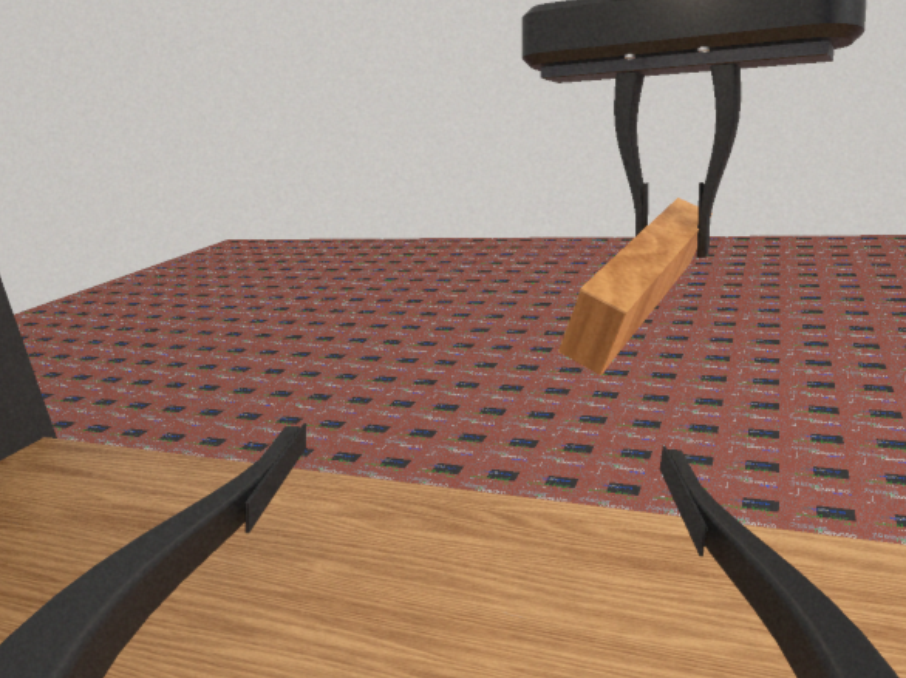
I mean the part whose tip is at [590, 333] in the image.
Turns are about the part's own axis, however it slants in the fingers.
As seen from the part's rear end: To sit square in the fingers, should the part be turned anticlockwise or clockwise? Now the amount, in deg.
25° clockwise
